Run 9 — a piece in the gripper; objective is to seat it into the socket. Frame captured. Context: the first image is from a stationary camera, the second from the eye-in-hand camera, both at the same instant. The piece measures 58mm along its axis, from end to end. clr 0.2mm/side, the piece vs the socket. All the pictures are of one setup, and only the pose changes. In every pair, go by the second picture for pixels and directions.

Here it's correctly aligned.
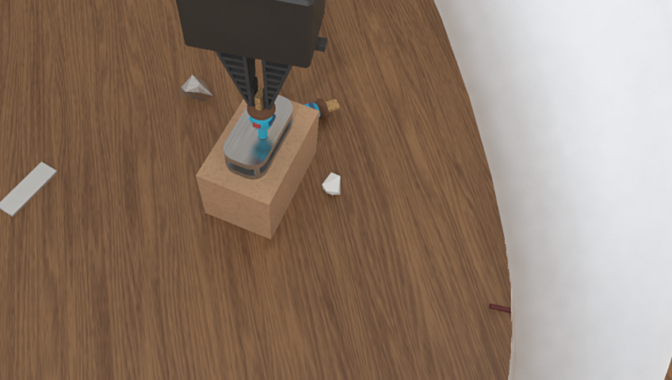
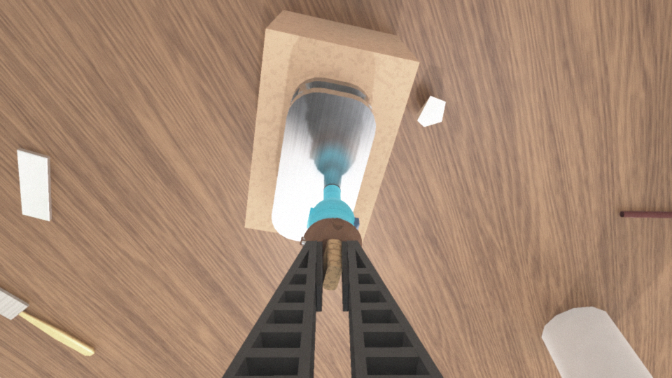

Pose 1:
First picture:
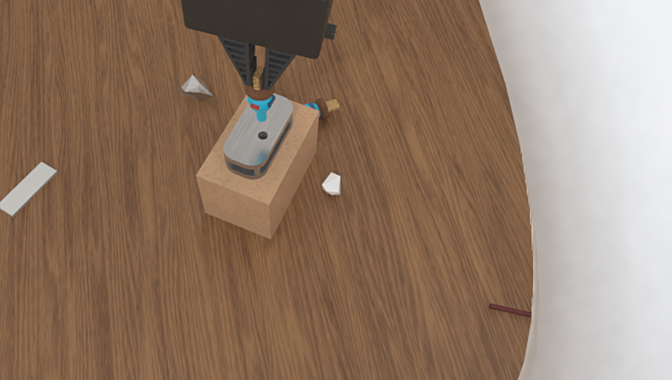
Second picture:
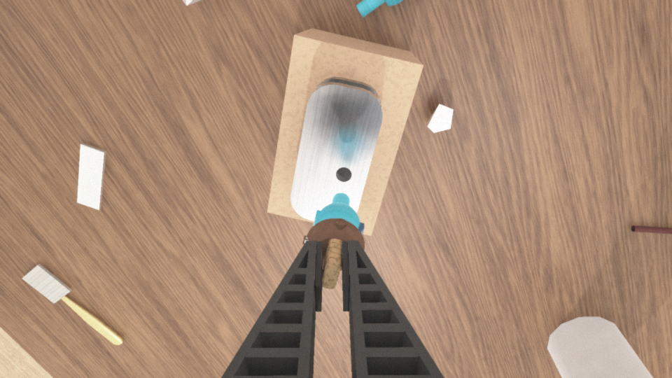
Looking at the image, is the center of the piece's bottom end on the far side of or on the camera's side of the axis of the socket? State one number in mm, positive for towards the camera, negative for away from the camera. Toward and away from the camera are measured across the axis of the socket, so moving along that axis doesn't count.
-1.5
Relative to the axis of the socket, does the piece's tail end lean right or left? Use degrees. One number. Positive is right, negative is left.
0.0
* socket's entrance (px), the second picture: (343, 174)

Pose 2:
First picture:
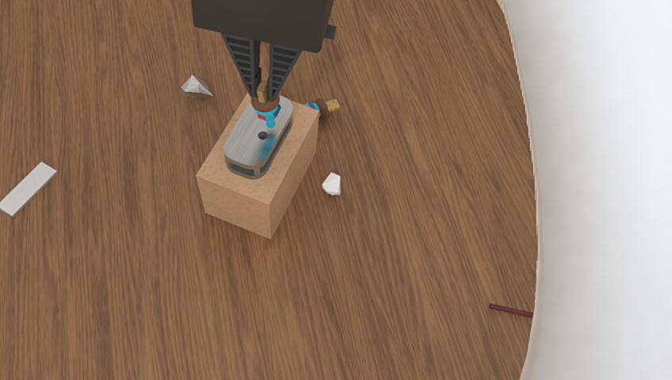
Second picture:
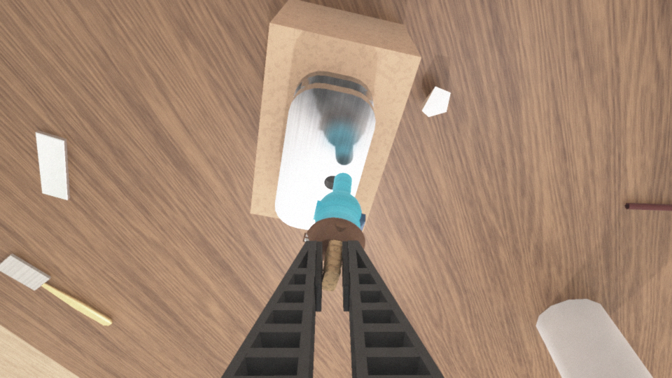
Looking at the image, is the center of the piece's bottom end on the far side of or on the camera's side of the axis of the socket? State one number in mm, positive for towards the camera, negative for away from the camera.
7.7
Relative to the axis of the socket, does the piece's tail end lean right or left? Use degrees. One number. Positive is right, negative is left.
-3.6
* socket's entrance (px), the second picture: (332, 182)

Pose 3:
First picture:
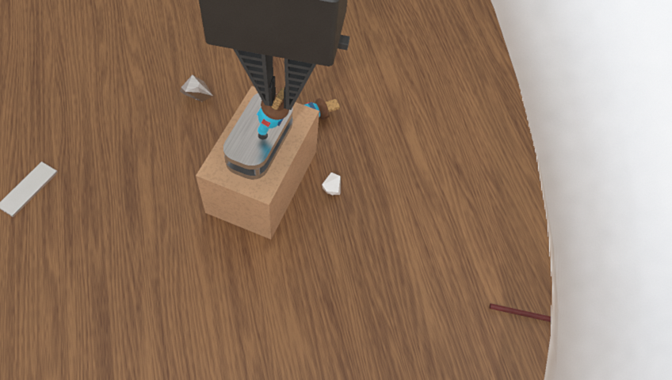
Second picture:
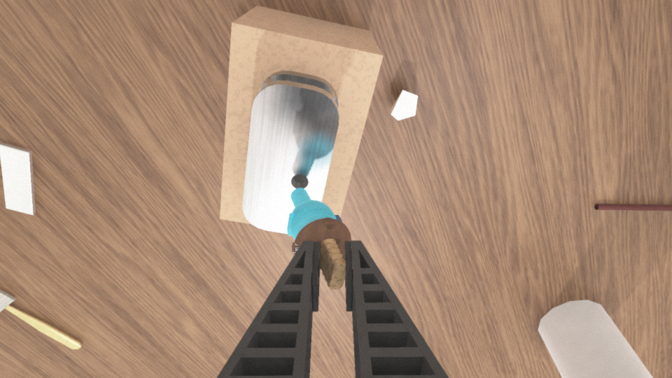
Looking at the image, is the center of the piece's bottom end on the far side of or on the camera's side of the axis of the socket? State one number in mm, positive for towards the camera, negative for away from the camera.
-1.8
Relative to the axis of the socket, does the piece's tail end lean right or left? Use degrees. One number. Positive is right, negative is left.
17.6
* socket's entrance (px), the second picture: (299, 181)

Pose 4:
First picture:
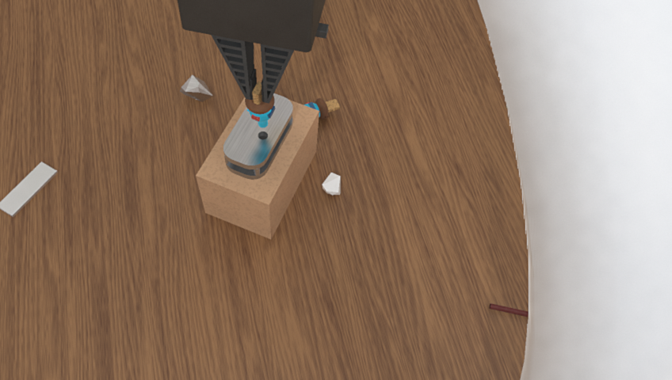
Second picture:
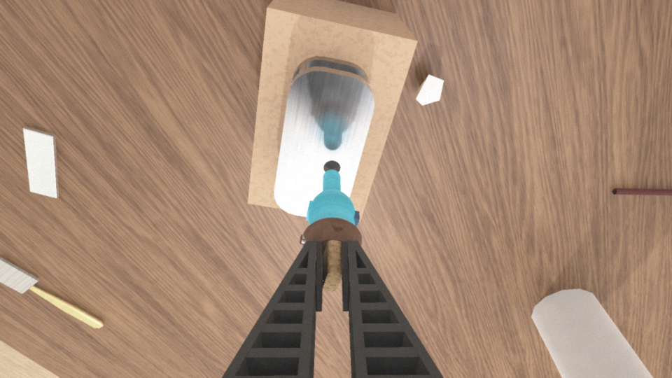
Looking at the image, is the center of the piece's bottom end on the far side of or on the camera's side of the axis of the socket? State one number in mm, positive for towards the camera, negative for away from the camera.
3.2
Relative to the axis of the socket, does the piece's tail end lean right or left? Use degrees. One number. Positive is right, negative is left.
0.1
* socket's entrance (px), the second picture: (331, 167)
